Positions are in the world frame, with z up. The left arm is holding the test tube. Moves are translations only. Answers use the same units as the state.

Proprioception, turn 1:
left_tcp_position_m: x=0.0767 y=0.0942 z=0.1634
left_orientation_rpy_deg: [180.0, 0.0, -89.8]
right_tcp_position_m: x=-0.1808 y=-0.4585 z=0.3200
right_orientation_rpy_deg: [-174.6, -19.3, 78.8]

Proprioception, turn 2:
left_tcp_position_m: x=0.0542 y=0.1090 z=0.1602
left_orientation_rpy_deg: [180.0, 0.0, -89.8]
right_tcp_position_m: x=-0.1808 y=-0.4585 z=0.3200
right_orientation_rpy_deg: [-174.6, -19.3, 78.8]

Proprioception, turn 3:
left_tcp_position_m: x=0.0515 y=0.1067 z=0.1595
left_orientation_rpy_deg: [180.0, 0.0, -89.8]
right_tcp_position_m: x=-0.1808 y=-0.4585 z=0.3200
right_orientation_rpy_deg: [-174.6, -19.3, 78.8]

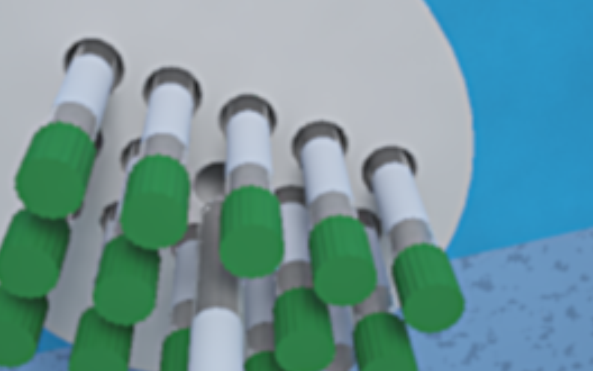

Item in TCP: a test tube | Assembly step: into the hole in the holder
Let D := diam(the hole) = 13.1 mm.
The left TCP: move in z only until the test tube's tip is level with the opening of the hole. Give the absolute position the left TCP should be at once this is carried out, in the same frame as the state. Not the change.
x=0.0515 y=0.1067 z=0.1529

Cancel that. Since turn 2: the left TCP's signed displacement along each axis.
x=-0.0027 y=-0.0023 z=-0.0007

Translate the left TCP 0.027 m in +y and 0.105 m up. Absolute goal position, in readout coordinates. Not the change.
x=0.0515 y=0.1337 z=0.2645
